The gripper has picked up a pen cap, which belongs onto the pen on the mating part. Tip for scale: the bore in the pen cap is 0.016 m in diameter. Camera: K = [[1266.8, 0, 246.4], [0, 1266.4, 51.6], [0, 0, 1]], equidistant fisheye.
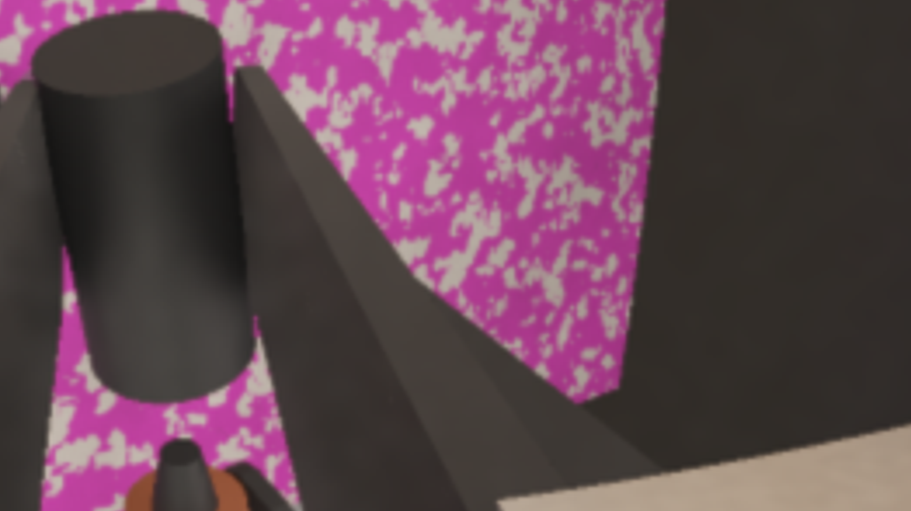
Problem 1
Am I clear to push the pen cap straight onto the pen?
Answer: No. Tilt the pen cap's back end 3.6° to the right, pivoting on its leading end. Move the pen cap 4 mm nearer to the camera. Then push it straight on.
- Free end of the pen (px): [180, 451]
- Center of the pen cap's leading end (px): [173, 350]
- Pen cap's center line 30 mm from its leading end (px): [134, 103]
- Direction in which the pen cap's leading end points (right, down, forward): [0.09, 0.90, 0.43]
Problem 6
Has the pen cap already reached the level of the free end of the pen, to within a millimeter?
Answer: No
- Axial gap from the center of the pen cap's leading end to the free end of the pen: 11 mm
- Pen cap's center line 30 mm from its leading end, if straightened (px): [154, 101]
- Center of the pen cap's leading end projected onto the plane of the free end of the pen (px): [179, 424]
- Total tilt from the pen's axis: 3.6°
